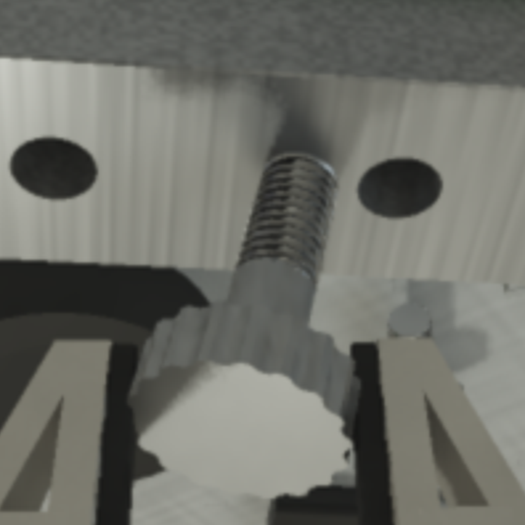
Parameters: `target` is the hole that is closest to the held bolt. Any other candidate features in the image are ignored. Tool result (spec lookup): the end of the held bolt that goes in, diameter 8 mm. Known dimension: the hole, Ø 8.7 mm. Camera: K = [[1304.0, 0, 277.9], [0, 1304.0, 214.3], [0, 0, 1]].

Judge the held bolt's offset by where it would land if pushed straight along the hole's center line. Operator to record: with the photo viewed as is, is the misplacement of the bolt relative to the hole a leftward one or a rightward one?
Leftward

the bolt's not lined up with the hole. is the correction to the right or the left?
to the right

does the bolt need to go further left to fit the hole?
no

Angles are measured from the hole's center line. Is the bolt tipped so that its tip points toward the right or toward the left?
Its tip points toward the right.

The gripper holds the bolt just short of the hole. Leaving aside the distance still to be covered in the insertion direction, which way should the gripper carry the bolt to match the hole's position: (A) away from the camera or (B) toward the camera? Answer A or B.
A
